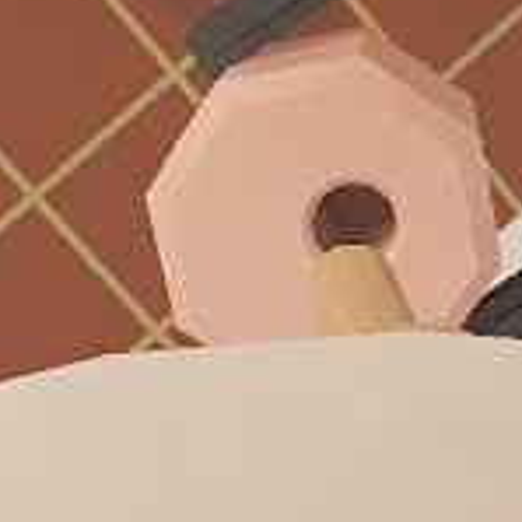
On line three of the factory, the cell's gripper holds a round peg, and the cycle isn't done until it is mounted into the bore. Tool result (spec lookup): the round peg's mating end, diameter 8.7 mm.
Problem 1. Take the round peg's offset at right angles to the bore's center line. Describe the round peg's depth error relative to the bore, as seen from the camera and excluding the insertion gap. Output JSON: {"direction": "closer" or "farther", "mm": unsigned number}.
{"direction": "farther", "mm": 3}
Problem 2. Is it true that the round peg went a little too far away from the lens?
Yes
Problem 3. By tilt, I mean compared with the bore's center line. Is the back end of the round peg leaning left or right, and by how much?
Right, 8°
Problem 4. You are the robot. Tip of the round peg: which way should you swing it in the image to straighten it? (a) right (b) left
a
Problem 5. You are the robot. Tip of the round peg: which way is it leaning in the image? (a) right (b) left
b
